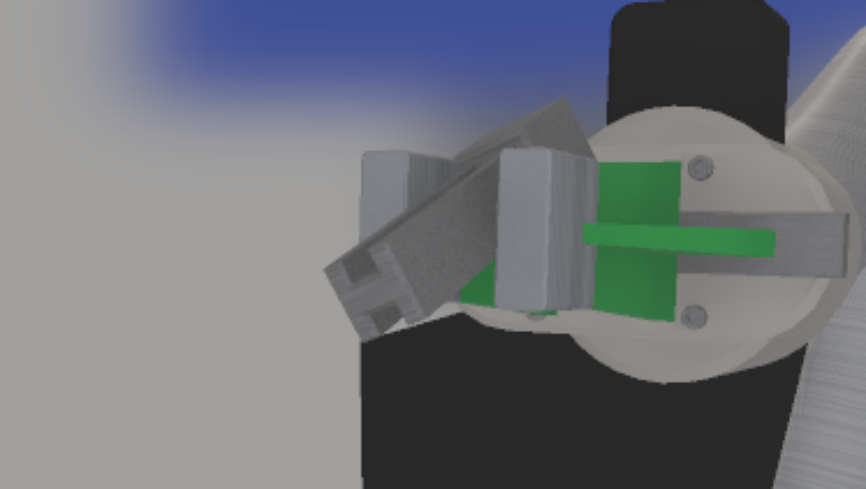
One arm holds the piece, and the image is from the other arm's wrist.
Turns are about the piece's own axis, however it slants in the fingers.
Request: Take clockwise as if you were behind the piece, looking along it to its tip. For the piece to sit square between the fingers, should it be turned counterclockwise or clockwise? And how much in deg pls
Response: counterclockwise, 21.9°
